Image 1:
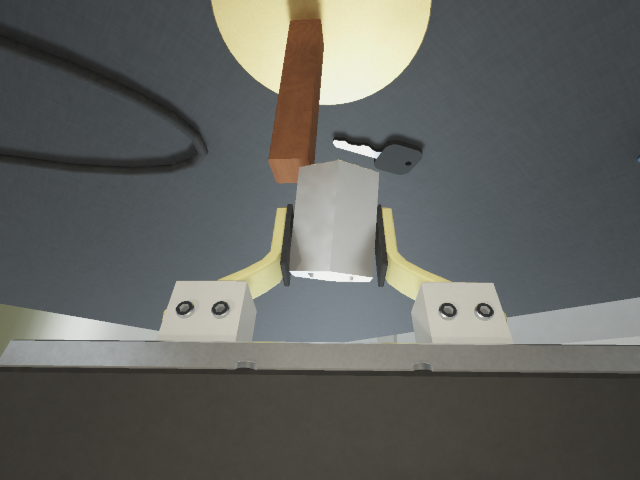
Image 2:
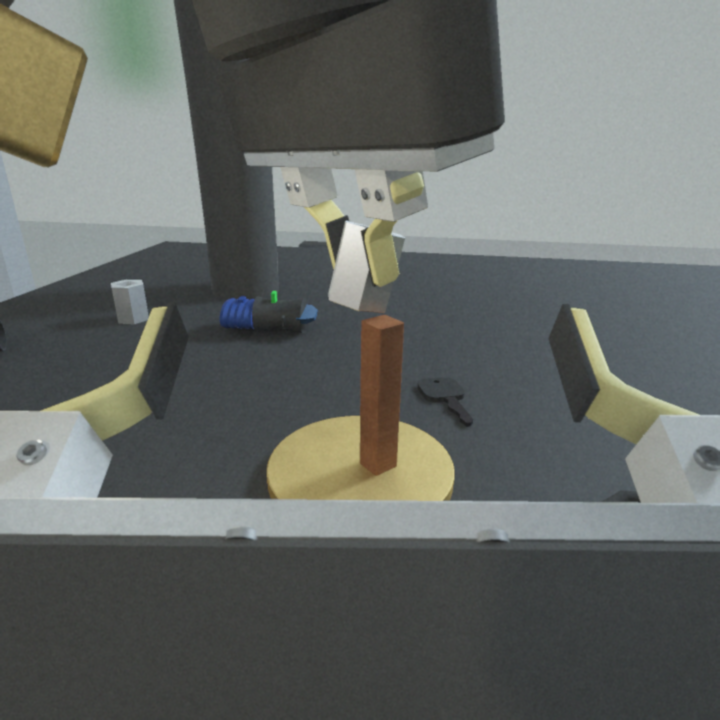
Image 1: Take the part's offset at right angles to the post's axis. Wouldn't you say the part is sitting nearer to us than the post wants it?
Yes

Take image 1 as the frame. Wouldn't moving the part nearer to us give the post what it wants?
No

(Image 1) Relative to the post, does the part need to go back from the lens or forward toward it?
Back from the lens, 4 mm.

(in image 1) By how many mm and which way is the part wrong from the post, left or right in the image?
15 mm right

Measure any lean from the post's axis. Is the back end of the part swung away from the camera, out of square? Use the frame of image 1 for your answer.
Yes

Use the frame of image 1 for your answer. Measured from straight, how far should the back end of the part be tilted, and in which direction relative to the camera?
15°, toward the camera

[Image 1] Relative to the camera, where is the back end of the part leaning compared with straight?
Away from the camera

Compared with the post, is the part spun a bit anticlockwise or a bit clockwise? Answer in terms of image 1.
clockwise

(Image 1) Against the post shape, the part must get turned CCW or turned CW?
CCW

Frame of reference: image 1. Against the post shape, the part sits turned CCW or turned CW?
CW
